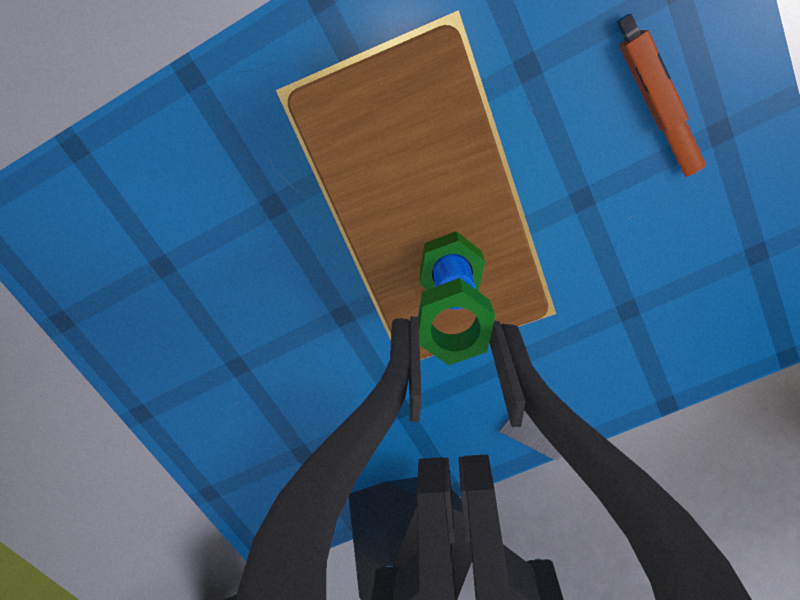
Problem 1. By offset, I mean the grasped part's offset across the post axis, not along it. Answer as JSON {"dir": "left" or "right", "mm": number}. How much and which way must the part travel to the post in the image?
{"dir": "right", "mm": 2}
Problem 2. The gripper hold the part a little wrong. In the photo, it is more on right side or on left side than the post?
Left side
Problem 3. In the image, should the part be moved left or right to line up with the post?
Right
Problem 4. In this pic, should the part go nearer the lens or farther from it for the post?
Nearer
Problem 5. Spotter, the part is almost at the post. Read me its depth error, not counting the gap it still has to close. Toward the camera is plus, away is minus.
-1 mm
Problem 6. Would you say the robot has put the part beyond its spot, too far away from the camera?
Yes
